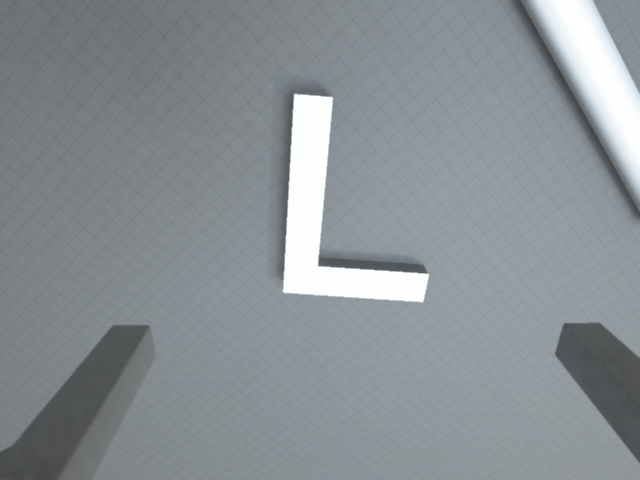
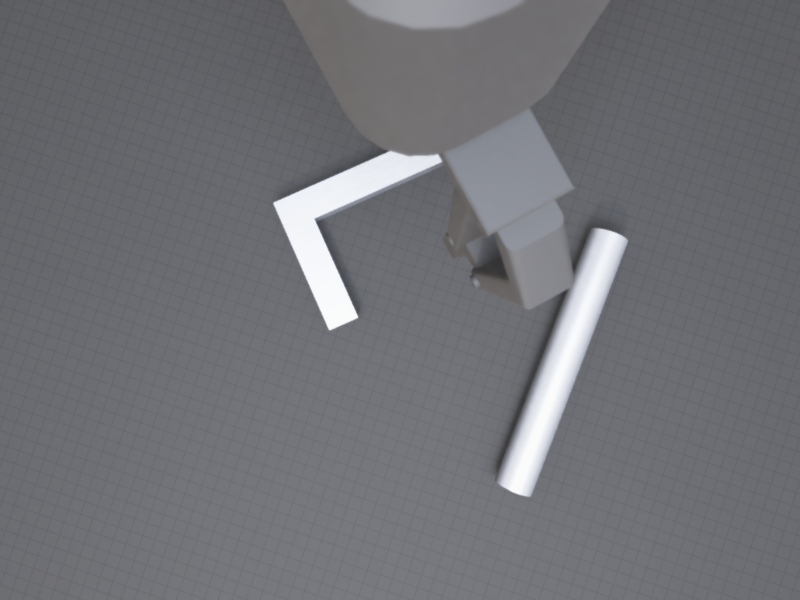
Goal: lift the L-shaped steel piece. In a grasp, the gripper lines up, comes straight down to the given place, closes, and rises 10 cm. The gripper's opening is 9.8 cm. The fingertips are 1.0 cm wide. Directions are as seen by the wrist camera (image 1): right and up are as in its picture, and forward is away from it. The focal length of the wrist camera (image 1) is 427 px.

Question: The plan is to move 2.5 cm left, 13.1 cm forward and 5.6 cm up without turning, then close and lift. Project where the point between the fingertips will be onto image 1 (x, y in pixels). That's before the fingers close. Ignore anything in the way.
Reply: [290, 181]

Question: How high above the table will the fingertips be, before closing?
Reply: 0.4 cm

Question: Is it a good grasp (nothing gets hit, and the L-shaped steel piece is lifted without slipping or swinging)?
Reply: Yes
